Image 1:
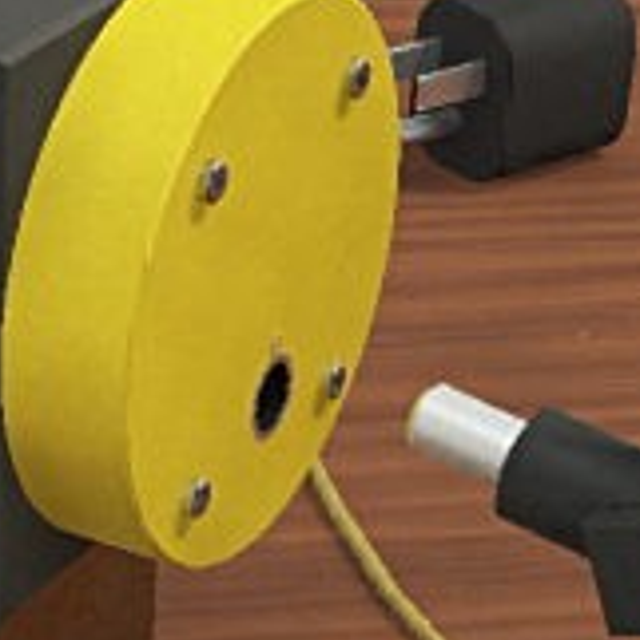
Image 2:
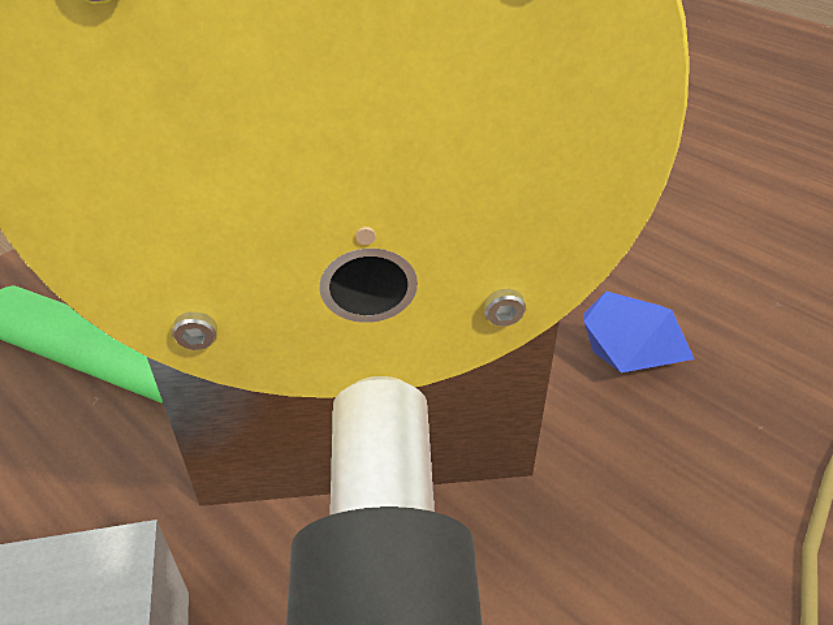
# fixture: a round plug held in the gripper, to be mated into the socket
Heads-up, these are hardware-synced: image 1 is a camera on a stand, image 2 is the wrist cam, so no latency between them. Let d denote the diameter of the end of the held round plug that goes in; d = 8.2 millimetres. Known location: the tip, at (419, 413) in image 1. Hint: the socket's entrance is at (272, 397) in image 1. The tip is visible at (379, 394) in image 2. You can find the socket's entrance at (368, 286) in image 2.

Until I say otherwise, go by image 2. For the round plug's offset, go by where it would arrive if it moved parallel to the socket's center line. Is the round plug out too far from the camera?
No

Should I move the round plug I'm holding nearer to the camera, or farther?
I should move it farther.

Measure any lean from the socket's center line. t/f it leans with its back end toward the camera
false

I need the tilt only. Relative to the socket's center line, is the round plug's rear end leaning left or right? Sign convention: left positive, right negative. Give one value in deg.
3

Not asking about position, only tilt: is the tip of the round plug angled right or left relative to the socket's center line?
Right
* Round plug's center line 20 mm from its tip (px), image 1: (571, 483)
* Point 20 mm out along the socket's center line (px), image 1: (426, 444)
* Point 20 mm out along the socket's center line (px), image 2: (381, 431)
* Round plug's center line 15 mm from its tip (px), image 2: (383, 560)
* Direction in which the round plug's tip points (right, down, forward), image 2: [-0.05, -0.76, 0.64]
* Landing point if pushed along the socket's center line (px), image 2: (367, 261)
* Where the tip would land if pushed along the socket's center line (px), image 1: (274, 369)
